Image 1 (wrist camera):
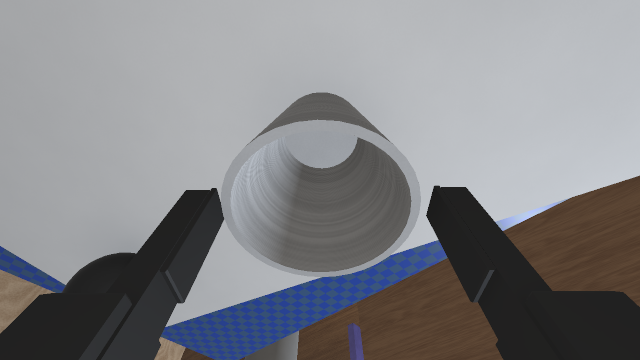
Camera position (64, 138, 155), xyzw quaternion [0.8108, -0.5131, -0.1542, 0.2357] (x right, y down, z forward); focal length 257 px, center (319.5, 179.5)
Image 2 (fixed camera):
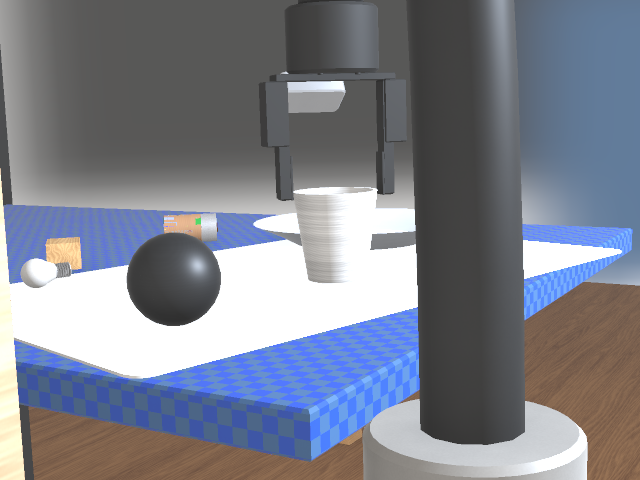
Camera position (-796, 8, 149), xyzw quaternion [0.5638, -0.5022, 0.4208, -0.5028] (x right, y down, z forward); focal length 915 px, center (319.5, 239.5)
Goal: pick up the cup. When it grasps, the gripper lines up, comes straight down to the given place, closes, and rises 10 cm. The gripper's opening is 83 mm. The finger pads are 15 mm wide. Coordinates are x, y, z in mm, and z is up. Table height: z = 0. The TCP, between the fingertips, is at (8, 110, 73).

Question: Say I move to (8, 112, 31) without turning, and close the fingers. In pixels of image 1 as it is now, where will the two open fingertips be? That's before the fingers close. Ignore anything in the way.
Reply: (243, 152) and (398, 150)

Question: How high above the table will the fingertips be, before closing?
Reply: 31 mm

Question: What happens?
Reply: It's held firmly, and lifts cleanly.

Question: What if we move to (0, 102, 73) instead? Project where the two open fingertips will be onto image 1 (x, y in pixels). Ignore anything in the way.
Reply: (236, 223) and (433, 222)

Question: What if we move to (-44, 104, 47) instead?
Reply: (225, 241) and (366, 240)

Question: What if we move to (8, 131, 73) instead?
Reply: (168, 184) and (385, 182)

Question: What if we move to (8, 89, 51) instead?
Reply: (279, 190) and (449, 188)

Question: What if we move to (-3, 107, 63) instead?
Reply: (230, 209) and (412, 207)

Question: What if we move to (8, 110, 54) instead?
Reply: (235, 177) and (414, 175)

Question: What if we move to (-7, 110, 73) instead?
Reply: (213, 227) and (407, 225)

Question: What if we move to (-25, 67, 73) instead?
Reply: (290, 278) and (457, 278)
